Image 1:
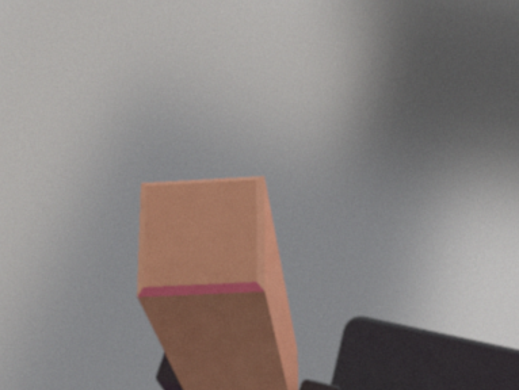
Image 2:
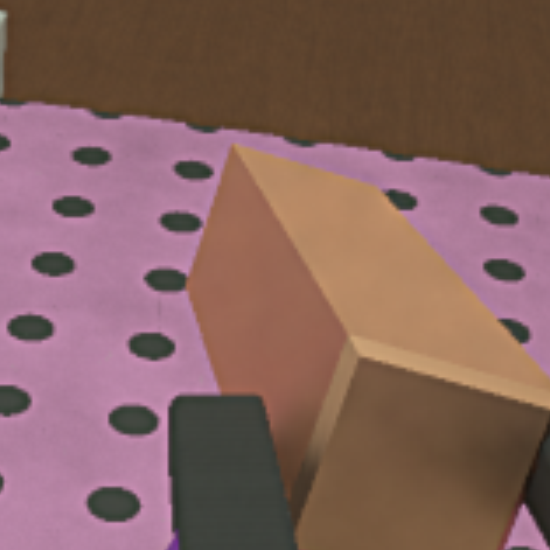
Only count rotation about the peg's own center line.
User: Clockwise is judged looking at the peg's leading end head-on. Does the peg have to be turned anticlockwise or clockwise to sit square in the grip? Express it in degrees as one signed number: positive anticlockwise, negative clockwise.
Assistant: -17
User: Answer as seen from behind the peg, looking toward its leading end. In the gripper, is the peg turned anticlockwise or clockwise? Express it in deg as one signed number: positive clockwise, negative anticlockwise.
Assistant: +17
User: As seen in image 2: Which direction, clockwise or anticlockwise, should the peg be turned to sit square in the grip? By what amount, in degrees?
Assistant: Anticlockwise, 17°
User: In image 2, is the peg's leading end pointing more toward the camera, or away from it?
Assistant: Away
